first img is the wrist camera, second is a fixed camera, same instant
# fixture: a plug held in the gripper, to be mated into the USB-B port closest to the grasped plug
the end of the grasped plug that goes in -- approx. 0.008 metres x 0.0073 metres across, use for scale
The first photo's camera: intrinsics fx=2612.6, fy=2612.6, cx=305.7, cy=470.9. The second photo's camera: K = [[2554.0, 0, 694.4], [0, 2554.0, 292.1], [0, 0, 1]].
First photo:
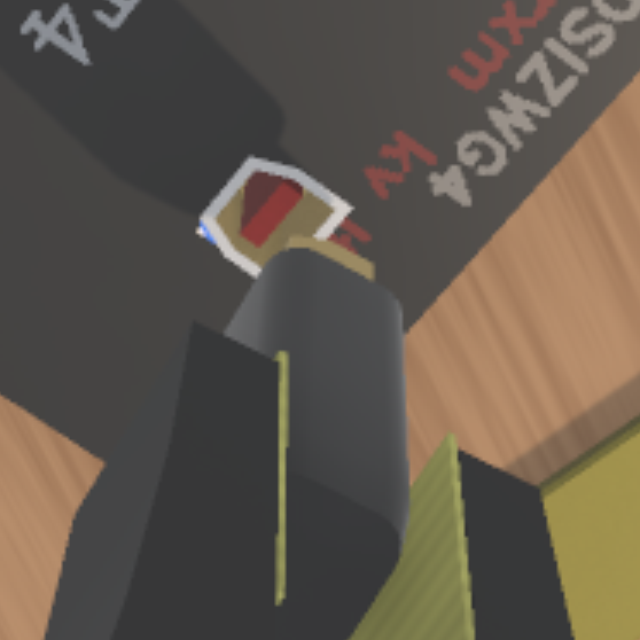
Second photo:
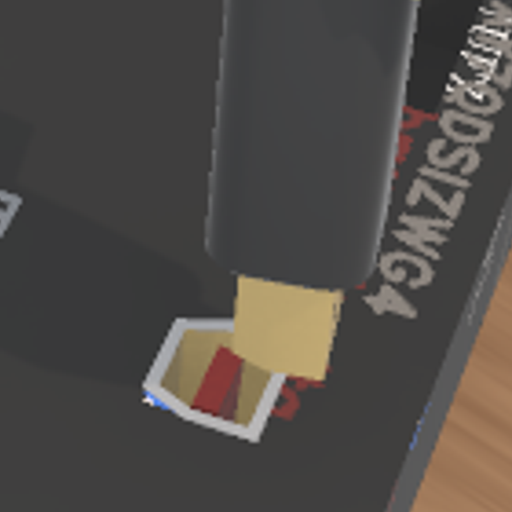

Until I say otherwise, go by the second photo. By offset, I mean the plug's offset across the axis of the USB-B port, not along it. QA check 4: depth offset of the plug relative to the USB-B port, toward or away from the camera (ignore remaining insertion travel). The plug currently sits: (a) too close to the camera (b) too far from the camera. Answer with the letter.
a
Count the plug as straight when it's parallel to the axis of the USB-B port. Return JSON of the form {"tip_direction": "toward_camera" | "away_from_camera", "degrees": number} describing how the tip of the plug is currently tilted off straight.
{"tip_direction": "toward_camera", "degrees": 5.5}
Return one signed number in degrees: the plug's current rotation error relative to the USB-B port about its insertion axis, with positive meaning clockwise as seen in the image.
-8.1
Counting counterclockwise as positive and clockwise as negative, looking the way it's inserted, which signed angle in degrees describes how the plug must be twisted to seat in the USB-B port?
-8.1°
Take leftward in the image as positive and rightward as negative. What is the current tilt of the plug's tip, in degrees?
-1.8°
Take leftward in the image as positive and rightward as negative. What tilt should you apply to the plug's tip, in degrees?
1.8°
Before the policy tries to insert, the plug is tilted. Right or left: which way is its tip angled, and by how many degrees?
Right, 1.8 degrees
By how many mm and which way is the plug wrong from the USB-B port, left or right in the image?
5 mm right
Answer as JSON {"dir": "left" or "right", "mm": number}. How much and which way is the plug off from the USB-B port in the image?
{"dir": "right", "mm": 5}
